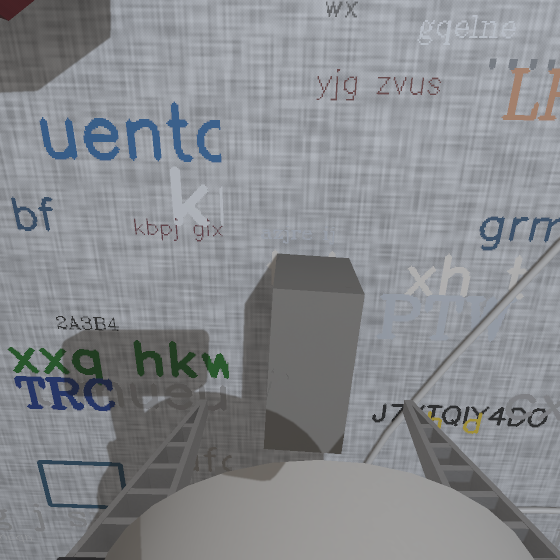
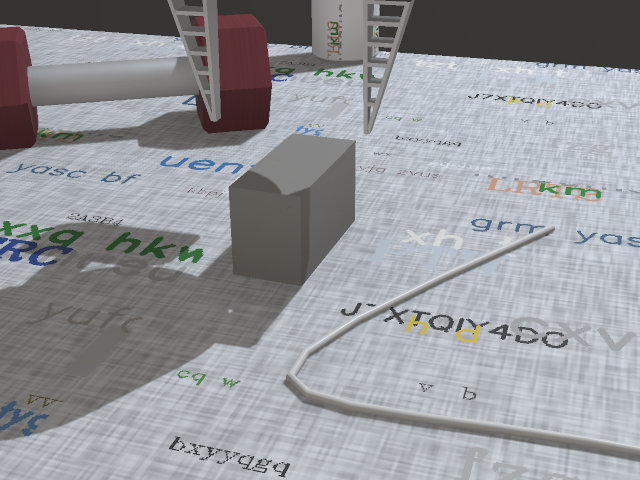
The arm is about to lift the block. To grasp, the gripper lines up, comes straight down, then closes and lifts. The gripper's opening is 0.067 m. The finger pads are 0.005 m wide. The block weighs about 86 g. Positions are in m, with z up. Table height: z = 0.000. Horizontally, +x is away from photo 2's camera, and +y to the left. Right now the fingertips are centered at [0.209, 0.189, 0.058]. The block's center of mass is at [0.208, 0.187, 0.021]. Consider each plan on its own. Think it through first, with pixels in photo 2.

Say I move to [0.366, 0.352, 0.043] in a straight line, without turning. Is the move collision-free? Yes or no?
Path of the gripper's tip: [290, 125] to [27, 67]
Height above the table: 0.058 m to 0.043 m
After 0.170 m, a finger hits the dumbbell at [23, 70].
Answer: No

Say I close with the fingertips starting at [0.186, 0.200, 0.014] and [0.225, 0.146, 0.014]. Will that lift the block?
Open fingertips: [265, 240] and [383, 203]
Their height above the table: 0.014 m
Way in: a finger hits the block at [254, 181].
Answer: No.

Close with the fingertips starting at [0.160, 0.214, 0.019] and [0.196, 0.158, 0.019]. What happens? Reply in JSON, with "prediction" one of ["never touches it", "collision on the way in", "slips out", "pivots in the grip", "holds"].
Open fingertips: [228, 256] and [362, 218]
Their height above the table: 0.019 m
Way in: clear.
The fingers overlap it by 0.022 m from their tips.
They meet a corner or a slope.
That's too steep for friction to hold.
Answer: {"prediction": "slips out"}

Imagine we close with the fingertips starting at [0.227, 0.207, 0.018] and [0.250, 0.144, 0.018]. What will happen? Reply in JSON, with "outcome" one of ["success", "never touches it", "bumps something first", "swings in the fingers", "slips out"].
Open fingertips: [255, 195] and [385, 176]
Their height above the table: 0.018 m
Way in: clear.
The fingers overlap it by 0.024 m from their tips.
They meet a corner or a slope.
That's too steep for friction to hold.
Answer: {"outcome": "slips out"}

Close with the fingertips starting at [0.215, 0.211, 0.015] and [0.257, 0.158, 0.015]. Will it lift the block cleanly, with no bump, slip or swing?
Open fingertips: [246, 211] and [355, 177]
Their height above the table: 0.015 m
Way in: clear.
The fingers overlap it by 0.027 m from their tips.
They meet a corner or a slope.
That's too steep for friction to hold.
Answer: No.

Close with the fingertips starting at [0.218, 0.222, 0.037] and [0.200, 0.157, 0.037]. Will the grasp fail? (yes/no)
Open fingertips: [221, 163] and [364, 177]
Their height above the table: 0.037 m
Way in: clear.
The fingers overlap it by 0.004 m from their tips.
Width at the pads: 0.032 m
Once gripped, the pads press on it head-on.
Weight: about 86 g
Center of mass: [296, 204], 0.000 m horizontally from the middle of where it's gripped
The pads can hold that.
Answer: no

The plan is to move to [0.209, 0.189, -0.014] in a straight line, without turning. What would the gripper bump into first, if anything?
Path of the gripper's tip: [290, 125] to [293, 272]
Height above the table: 0.058 m to -0.014 m
After 0.059 m, a finger hits the table at [219, 239].
Answer: The table

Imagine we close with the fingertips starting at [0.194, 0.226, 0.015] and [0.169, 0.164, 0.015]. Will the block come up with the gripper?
Open fingertips: [207, 229] and [349, 253]
Their height above the table: 0.015 m
Way in: clear.
The fingers overlap it by 0.026 m from their tips.
Width at the pads: 0.032 m
Once gripped, the pads press on it head-on.
Weight: about 86 g
Center of mass: [296, 204], 0.028 m horizontally from the middle of where it's gripped
The pads can hold that.
Answer: Yes.
